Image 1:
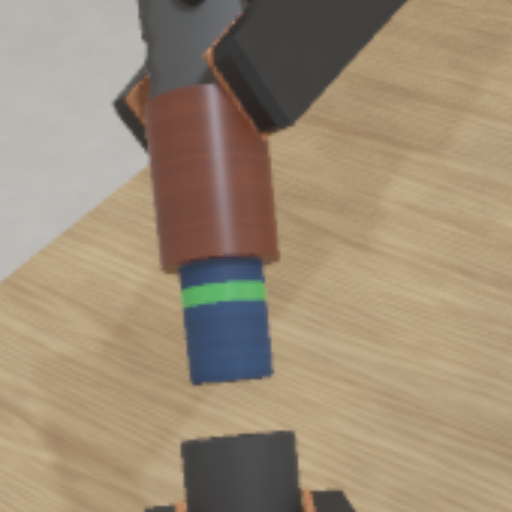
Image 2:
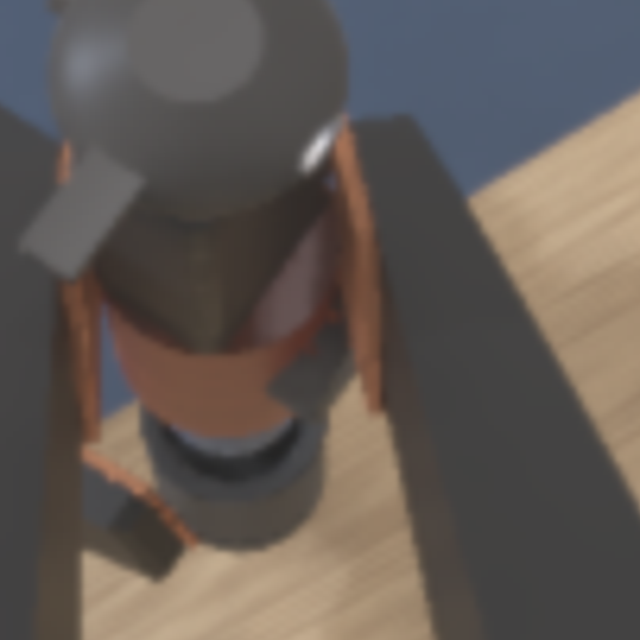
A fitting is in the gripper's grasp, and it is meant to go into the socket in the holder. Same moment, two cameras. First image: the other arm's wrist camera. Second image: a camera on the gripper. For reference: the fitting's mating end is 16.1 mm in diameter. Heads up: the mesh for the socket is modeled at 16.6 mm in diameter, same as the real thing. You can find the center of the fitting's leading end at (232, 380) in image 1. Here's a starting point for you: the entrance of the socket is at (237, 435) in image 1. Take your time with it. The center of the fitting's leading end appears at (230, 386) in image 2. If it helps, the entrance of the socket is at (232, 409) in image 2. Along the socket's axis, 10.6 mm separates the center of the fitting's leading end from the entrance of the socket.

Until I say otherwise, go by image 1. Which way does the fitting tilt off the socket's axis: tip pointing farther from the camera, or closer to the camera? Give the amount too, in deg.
0°
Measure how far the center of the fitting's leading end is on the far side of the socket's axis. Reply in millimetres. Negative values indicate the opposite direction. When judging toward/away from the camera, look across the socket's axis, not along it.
0
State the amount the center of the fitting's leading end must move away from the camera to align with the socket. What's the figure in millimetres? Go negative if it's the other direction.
0
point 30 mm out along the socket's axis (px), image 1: (222, 278)
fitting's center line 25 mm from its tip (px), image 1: (218, 248)
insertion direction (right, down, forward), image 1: [0.09, 0.99, 0.10]
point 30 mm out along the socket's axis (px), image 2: (223, 336)
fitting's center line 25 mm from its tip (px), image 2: (223, 321)
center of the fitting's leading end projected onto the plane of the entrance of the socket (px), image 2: (233, 410)
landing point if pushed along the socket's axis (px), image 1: (237, 435)
